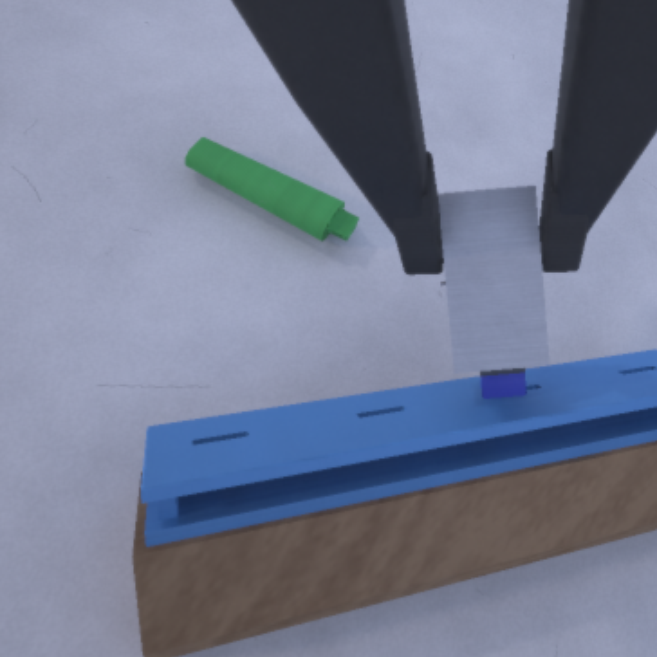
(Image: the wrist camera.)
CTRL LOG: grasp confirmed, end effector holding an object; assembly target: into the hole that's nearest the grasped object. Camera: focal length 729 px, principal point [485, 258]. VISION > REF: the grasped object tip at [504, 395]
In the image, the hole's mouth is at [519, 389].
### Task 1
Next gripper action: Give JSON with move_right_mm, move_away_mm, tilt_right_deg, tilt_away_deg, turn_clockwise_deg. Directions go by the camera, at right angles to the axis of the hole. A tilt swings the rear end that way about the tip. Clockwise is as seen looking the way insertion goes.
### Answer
{"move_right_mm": 3.2, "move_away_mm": 5.5, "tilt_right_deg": 4, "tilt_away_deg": -3, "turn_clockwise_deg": -23}
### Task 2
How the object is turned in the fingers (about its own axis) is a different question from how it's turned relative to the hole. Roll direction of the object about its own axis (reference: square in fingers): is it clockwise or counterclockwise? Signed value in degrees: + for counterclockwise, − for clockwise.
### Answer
0
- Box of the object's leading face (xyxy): [483, 393, 525, 399]
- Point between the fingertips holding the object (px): [491, 253]
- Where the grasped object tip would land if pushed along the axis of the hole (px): [504, 398]
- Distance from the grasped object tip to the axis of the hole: 6 mm
